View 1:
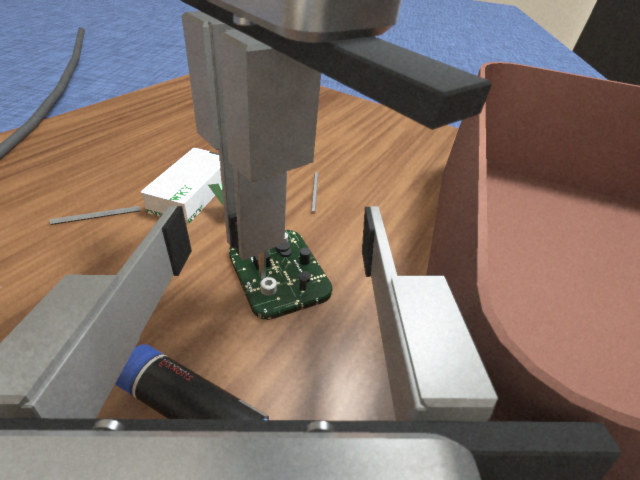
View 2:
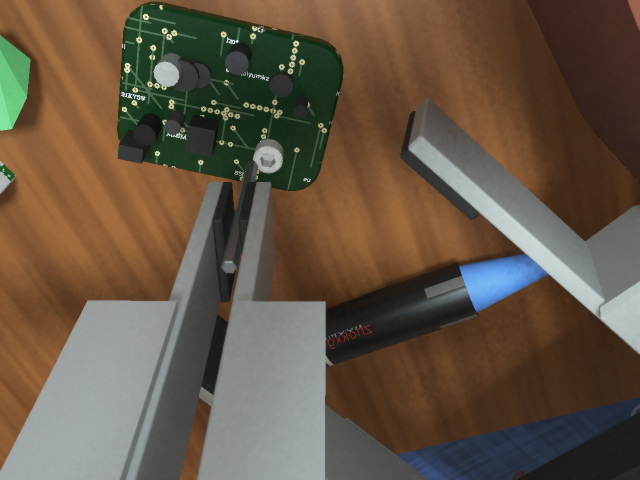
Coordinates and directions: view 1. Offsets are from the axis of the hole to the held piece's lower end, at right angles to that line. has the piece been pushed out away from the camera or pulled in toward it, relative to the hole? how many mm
pushed out away from the camera, 3 mm

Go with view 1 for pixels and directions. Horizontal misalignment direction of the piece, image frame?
left

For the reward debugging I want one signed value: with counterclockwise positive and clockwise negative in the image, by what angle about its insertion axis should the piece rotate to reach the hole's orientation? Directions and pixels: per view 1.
-13°

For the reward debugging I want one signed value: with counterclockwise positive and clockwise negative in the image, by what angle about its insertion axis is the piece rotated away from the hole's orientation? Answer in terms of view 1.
13°
